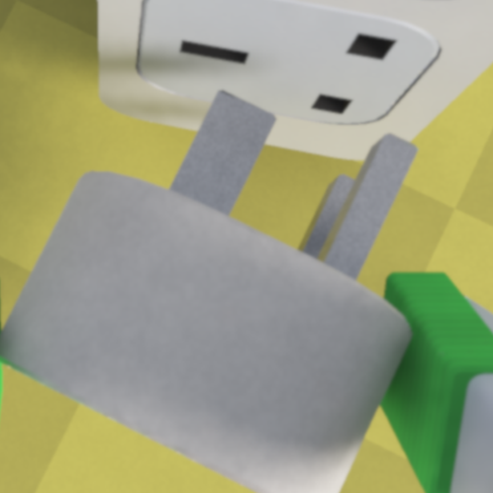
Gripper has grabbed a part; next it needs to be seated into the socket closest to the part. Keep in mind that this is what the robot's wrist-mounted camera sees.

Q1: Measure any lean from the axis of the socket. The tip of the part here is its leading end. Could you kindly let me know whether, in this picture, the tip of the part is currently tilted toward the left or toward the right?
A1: The tip is tilted toward the right.
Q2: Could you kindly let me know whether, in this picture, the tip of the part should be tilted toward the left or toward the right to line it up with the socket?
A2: The tip should be tilted toward the left.
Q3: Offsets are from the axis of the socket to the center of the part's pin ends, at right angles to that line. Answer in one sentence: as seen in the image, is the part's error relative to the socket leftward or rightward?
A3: Its error is rightward.
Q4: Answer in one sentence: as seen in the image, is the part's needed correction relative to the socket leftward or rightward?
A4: Its needed correction is leftward.
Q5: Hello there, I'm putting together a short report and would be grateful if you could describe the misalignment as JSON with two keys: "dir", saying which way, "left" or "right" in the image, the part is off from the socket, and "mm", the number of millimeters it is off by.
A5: {"dir": "right", "mm": 4.9}
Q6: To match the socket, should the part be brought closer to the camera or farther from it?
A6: Closer
